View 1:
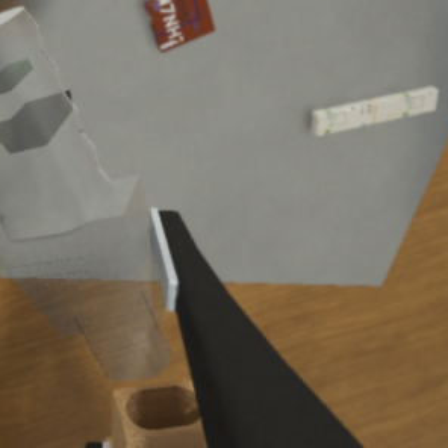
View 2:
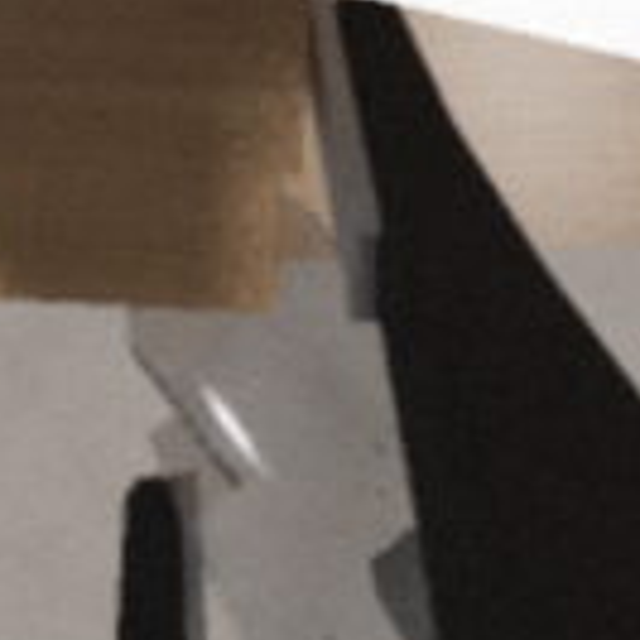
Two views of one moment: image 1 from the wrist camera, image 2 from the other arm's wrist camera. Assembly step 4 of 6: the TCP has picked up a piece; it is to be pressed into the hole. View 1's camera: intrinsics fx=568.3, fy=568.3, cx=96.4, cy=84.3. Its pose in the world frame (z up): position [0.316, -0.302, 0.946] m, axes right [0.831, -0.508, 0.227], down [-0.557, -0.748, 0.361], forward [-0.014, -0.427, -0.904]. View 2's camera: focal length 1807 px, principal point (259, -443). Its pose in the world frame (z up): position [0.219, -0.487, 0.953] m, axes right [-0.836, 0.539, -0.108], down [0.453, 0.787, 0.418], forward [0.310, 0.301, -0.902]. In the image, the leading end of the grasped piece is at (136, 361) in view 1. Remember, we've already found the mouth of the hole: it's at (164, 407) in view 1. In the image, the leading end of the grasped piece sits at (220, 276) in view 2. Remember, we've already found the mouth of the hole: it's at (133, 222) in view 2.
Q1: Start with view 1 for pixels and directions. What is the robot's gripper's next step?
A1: Tilt the piece's rear end 23 degrees right and 7 degrees farther from the camera, pivoting on its leading end. Twist it 30 degrees counterclockwise, as seen from its rear end. Move the piece 6.6 mm right and 1.6 mm closer to the camera. Then slide it straight in.
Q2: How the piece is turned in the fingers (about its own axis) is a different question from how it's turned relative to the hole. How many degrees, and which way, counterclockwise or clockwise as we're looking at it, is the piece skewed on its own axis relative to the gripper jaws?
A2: 22 degrees clockwise
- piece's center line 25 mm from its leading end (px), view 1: (92, 275)
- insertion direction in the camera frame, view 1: [-0.02, 0.96, 0.26]
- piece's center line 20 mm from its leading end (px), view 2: (326, 428)
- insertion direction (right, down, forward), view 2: [0.01, -0.86, -0.52]
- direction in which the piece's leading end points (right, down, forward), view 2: [-0.41, -0.79, -0.47]
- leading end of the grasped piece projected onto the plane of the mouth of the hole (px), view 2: (220, 184)
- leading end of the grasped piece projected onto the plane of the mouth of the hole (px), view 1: (135, 398)
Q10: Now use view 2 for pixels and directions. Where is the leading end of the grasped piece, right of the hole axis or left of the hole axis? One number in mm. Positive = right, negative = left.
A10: 6.2
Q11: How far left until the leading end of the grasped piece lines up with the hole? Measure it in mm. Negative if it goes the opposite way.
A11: 6.2
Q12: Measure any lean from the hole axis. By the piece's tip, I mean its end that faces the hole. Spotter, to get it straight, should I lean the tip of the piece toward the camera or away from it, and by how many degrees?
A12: Toward the camera, 2°
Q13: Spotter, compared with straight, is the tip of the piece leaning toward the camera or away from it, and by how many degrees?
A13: Away from the camera, 2°
